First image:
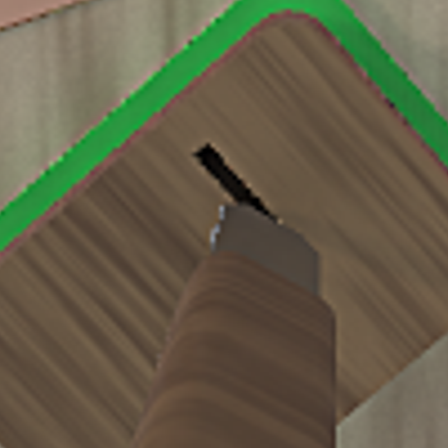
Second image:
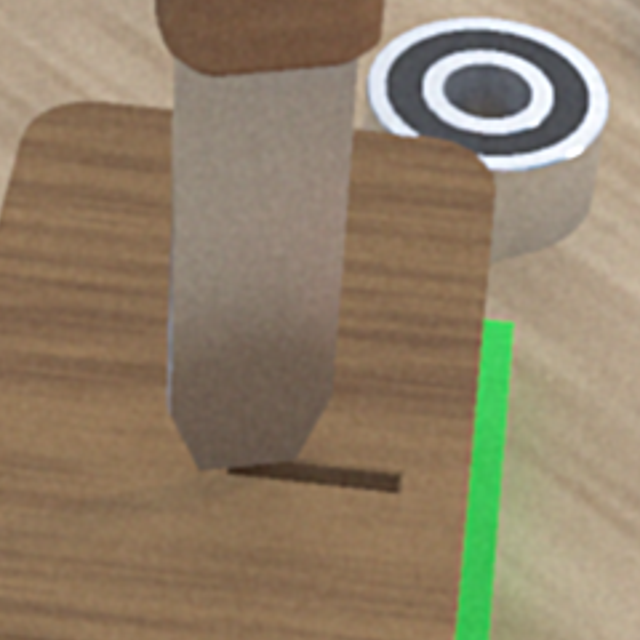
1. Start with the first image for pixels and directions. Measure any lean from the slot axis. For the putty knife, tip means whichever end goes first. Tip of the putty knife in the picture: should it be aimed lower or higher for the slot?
lower

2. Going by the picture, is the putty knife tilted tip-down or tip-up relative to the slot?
tip-up

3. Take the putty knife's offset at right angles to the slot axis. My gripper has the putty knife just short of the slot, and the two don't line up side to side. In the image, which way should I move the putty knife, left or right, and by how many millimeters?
Left, 5 mm

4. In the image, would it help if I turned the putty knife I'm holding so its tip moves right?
No

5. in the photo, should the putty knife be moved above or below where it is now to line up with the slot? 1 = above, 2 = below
1

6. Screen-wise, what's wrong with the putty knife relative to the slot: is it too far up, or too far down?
It's too far down on the screen.

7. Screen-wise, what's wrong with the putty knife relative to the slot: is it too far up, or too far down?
It's too far down on the screen.

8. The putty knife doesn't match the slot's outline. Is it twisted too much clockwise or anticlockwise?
anticlockwise
